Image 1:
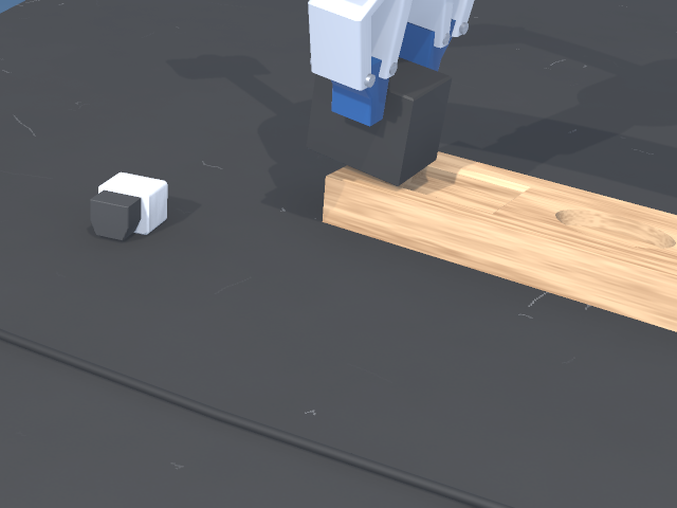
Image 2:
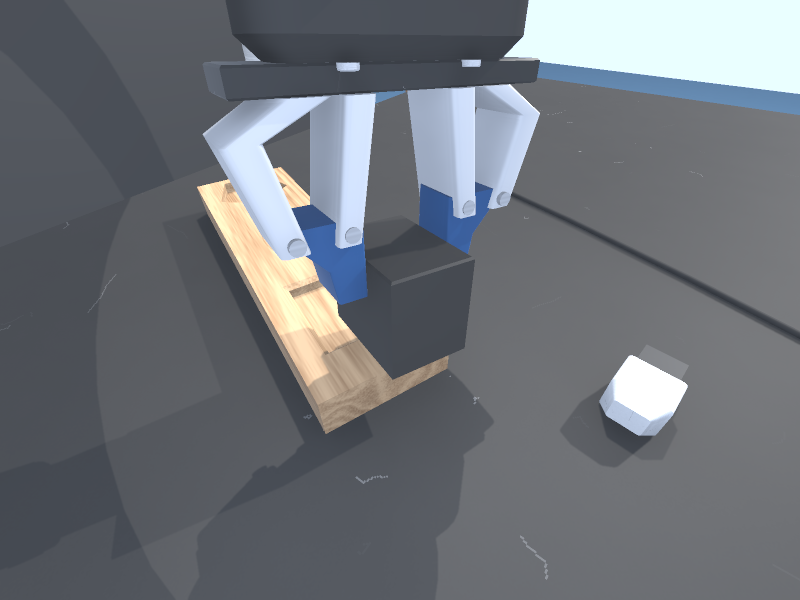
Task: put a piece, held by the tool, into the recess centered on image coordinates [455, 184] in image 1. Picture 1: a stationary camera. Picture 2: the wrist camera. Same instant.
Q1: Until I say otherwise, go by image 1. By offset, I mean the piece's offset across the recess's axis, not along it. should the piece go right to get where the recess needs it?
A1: yes
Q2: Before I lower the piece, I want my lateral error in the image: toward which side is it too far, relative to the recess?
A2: The left.
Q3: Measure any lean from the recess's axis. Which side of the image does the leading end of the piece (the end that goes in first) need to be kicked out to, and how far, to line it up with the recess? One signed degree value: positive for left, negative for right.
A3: -4°
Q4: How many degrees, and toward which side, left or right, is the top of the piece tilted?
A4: 4 degrees, right
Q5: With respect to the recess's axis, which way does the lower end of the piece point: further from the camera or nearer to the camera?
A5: Further
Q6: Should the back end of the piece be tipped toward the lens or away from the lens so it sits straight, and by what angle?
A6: Away from the lens, 8°
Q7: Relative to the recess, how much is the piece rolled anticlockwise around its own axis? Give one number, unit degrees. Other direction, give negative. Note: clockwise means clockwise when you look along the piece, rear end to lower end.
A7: 0
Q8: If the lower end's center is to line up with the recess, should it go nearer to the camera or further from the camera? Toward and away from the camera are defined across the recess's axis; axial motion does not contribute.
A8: Nearer
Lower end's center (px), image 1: [371, 155]
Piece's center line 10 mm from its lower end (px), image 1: [375, 131]
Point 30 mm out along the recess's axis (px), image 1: [465, 108]
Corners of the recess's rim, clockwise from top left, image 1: [387, 181], [424, 160], [524, 187], [490, 210]
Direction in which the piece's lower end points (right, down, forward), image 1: [-0.13, 0.84, 0.53]
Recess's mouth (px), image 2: [340, 302]
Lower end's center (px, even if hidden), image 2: [398, 332]
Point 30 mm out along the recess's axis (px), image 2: [330, 242]
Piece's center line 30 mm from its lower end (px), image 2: [397, 259]
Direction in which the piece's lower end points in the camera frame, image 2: [0.00, 0.82, 0.57]
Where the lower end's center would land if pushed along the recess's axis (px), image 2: [398, 342]
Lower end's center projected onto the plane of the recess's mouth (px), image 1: [370, 169]
